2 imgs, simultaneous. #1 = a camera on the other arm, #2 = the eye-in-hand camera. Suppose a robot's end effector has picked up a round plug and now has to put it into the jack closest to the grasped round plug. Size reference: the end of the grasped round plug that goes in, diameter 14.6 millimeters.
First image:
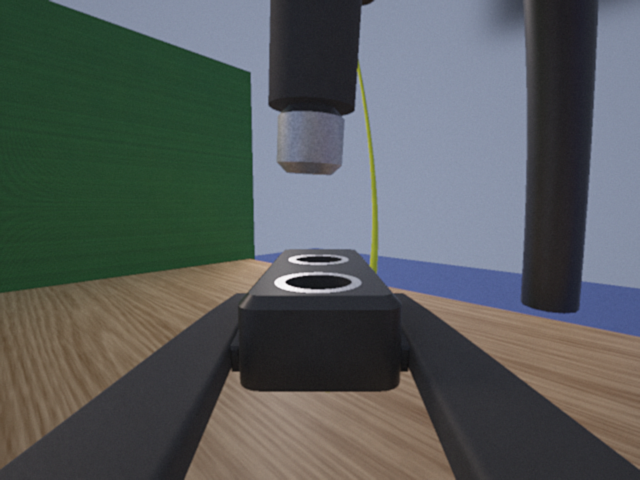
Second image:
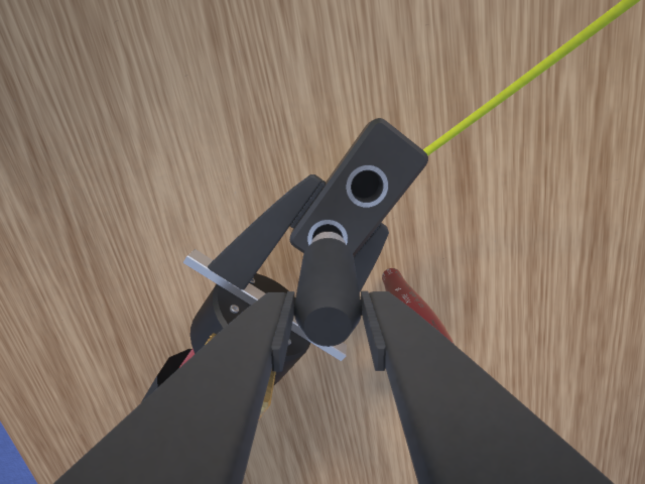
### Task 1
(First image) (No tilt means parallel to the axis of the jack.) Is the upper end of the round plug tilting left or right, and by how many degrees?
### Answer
Right, 3 degrees
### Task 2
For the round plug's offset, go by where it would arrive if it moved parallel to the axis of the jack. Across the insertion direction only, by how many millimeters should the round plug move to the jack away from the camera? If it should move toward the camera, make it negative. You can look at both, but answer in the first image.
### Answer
-3.3 mm
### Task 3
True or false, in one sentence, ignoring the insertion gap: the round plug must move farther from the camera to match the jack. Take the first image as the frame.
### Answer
False, it must not move farther from the camera.
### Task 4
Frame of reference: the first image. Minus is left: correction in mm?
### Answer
2.0 mm
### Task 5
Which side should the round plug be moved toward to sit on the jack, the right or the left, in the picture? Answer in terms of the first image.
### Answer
right
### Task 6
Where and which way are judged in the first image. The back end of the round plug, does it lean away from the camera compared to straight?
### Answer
No
